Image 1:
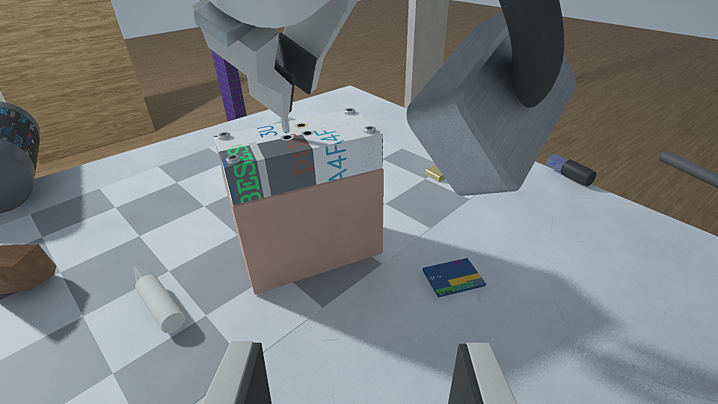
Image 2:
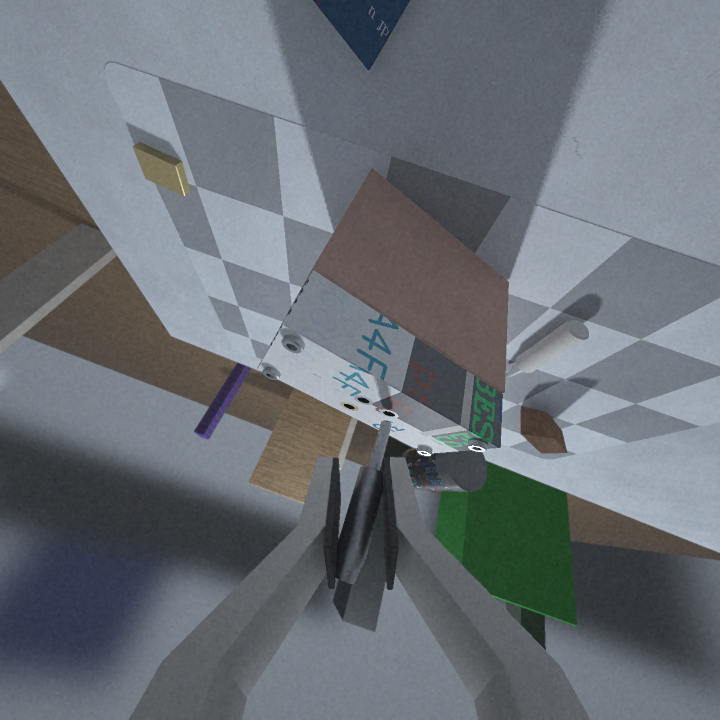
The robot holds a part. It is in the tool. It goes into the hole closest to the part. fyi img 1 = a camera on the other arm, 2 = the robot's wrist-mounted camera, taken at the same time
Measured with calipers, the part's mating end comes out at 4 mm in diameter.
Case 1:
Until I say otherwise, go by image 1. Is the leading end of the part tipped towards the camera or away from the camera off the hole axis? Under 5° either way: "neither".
neither

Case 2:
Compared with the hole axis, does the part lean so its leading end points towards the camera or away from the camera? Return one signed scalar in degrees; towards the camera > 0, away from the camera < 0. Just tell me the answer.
0

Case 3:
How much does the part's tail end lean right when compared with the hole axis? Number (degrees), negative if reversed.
0

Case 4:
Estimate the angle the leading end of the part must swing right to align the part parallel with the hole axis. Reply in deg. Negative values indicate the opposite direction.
0

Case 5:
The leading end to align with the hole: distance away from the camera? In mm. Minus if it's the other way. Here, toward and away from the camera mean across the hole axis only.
0.0
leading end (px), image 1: [286, 131]
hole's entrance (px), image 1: [287, 137]
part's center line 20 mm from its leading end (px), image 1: [281, 96]
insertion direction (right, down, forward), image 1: [0.03, 0.82, 0.57]
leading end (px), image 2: [386, 421]
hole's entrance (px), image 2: [389, 413]
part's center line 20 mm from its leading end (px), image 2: [371, 477]
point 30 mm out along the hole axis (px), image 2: [366, 498]
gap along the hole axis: 3.3 mm
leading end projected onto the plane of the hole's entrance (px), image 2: [388, 413]
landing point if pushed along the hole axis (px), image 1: [287, 137]

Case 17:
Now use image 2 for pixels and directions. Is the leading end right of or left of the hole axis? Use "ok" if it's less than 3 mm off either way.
ok
